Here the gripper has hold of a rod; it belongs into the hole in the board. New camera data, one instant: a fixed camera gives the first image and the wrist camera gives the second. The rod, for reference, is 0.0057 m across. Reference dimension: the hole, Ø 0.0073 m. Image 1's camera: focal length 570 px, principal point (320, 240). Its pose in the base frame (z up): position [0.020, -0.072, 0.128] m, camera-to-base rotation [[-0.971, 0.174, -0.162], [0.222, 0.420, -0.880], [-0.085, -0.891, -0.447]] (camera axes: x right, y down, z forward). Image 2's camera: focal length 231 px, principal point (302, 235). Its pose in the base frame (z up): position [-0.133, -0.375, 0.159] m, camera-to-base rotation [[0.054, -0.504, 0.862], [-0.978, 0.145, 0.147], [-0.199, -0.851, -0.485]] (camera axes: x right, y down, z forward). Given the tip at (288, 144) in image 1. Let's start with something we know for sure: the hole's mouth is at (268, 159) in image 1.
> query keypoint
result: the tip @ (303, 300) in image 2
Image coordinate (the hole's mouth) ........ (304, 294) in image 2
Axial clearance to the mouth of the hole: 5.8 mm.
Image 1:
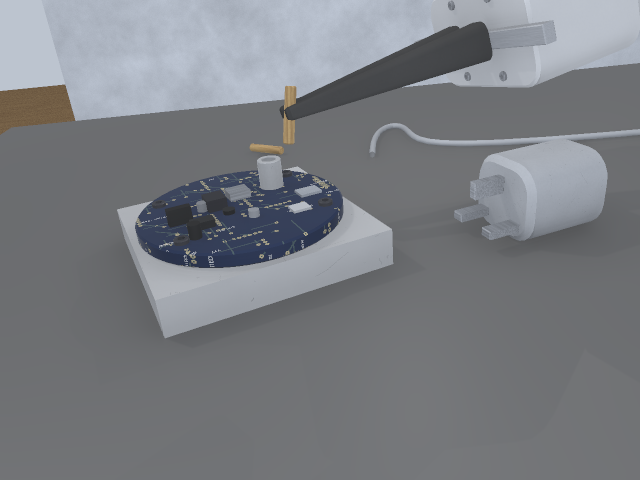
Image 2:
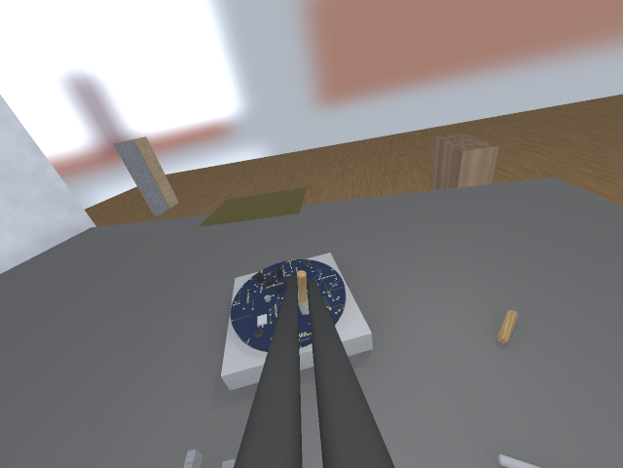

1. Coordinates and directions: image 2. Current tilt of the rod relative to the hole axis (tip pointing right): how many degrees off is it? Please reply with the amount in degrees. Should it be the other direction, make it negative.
-7.0

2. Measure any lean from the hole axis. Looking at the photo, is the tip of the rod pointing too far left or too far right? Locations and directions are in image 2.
It's pointing too far left.

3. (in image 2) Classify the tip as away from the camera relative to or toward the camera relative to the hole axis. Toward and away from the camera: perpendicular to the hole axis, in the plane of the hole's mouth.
Toward

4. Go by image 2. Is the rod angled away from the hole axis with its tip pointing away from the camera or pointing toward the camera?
Away

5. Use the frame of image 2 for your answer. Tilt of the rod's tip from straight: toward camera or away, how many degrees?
Away, 12.5°
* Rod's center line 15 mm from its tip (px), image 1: (289, 113)
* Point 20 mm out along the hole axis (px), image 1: (263, 119)
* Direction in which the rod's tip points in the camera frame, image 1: [-0.05, 0.97, 0.25]
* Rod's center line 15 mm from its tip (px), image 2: (302, 286)
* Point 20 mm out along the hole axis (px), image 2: (298, 273)
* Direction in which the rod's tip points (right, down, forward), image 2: [0.04, 0.76, 0.65]
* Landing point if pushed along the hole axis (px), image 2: (304, 305)
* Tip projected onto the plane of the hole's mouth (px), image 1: (289, 155)

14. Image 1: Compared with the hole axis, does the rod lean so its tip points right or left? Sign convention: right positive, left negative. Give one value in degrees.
-9.0

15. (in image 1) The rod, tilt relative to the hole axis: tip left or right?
Left

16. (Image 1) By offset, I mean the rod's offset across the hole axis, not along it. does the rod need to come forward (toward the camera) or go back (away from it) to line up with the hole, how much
forward, 2 mm
